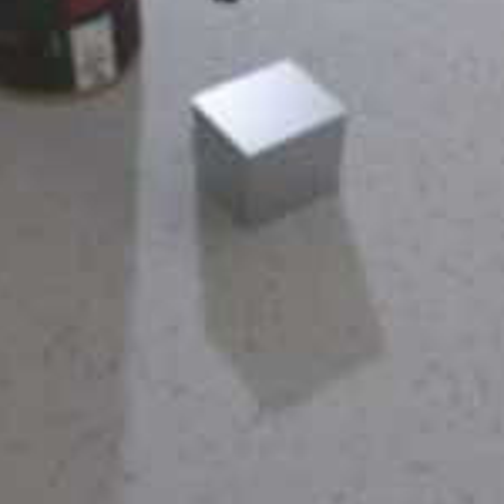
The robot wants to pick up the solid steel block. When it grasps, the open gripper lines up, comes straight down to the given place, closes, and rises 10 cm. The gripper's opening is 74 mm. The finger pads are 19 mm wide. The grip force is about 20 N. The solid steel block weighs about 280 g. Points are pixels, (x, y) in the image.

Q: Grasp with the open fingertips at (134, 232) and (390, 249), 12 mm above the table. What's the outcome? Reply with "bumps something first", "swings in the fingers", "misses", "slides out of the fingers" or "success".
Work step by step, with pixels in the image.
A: Way in: clear.
Between the pads: nothing. They close 5 mm to the side of it.
Answer: misses
